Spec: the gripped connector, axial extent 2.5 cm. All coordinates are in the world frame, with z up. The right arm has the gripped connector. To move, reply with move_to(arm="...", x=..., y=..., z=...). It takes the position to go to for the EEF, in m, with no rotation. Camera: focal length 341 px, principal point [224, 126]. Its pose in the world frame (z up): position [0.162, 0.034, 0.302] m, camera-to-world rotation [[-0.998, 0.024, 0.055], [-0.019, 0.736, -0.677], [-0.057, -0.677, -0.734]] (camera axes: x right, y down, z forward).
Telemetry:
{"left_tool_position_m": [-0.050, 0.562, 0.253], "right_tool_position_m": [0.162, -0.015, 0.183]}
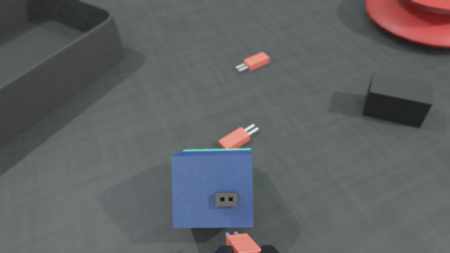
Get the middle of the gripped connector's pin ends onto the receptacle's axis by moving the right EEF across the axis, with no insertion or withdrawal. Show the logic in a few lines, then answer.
Now at [0.162, -0.015, 0.183]
Move by [0.002, -0.010, 0.009]
x: 0.162 + 0.002 = 0.164
y: -0.015 - 0.010 = -0.025
z: 0.183 + 0.009 = 0.192
So: move_to(arm="right", x=0.164, y=-0.025, z=0.192)
